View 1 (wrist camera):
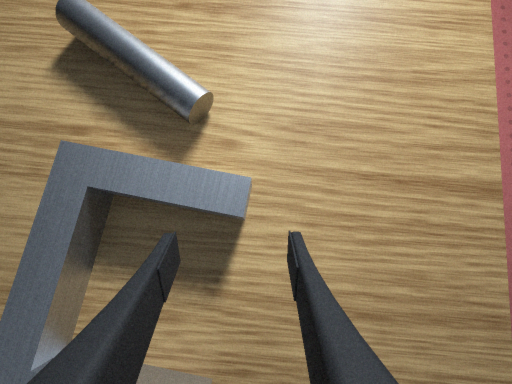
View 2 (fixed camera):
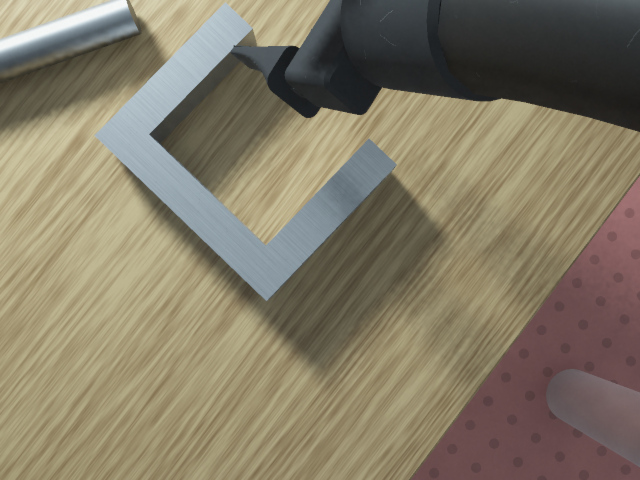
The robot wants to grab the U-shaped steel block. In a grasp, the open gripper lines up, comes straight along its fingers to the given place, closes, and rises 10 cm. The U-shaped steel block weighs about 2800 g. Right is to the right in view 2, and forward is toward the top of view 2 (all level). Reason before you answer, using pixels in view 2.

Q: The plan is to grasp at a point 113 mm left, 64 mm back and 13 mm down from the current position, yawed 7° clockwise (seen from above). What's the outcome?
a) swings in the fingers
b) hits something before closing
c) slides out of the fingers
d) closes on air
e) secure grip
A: Open fingertips: (70, 152) and (121, 92)
Their height above the table: 68 mm
Way in: clear.
Between the pads: nothing. They close 49 mm to the side of it.
Answer: d
